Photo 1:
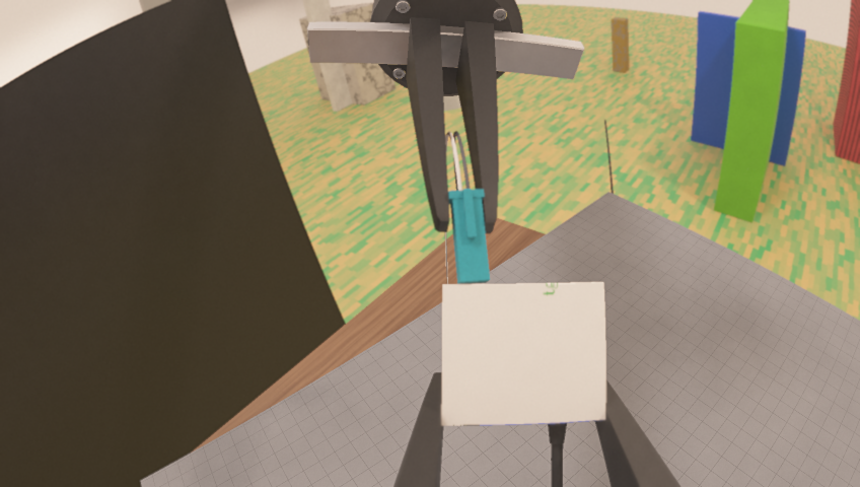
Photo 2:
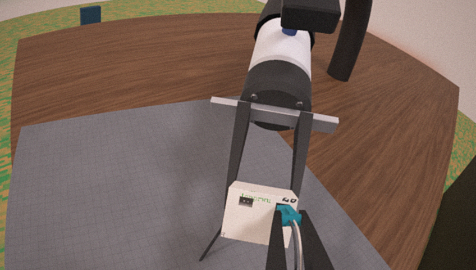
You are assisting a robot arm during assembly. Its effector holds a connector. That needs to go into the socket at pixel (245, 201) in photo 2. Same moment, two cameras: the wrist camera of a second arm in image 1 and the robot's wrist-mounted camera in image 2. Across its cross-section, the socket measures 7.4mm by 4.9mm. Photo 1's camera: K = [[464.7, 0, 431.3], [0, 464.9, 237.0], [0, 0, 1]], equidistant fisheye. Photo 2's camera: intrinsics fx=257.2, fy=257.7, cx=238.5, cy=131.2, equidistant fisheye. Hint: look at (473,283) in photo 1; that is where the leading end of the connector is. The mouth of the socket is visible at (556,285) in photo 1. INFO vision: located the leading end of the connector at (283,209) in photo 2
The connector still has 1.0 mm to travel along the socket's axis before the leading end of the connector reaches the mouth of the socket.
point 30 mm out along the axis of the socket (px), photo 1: (550,166)
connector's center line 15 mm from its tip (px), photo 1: (467,221)
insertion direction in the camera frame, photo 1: [-0.01, 0.98, -0.21]
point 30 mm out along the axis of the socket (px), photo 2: (241,215)
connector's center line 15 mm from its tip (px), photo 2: (288,216)
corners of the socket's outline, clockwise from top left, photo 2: (239,196), (253,198), (252,207), (238,205)
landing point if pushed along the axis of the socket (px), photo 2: (283,208)
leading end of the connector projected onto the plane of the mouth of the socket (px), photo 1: (473,287)
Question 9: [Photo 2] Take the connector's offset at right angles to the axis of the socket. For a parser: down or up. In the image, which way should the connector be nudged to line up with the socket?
up
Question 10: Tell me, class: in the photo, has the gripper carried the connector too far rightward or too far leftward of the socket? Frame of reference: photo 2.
It has carried it too far rightward.
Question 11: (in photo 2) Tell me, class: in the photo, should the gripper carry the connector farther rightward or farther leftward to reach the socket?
It should carry it farther leftward.
